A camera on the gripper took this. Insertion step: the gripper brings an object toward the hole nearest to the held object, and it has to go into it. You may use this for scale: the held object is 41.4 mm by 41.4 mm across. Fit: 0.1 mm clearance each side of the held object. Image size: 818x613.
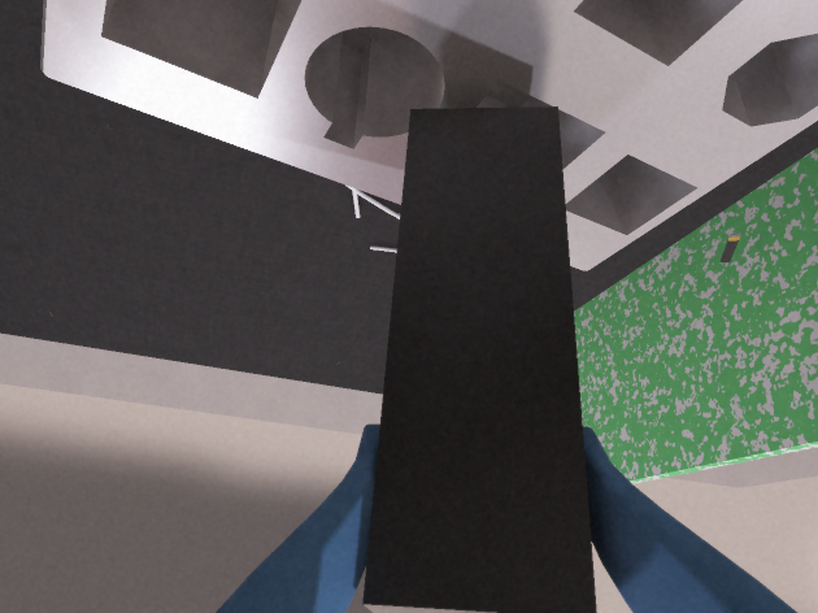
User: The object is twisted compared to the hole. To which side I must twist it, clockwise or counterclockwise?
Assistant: Clockwise
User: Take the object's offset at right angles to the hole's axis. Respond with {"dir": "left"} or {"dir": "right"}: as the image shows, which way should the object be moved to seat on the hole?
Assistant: {"dir": "right"}
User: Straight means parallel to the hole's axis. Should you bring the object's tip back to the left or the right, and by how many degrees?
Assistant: The left, 2°
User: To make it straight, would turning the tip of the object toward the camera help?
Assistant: Yes
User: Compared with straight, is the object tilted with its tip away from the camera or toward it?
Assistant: It's tilted with its tip away from the camera.
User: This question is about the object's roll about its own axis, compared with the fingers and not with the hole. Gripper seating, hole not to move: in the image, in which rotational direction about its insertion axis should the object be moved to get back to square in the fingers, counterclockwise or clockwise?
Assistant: Clockwise
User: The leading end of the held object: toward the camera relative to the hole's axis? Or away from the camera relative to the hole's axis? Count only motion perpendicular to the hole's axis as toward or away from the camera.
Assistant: Toward
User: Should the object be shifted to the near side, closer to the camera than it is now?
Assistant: No
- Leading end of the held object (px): (482, 160)
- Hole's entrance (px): (513, 148)
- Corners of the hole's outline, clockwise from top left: (499, 80), (606, 132), (525, 202), (428, 163)
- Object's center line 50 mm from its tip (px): (480, 296)
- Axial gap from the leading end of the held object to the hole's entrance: 0.0129 m
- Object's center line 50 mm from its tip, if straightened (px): (487, 300)
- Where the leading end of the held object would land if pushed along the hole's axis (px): (481, 129)
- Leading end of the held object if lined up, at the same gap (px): (516, 178)
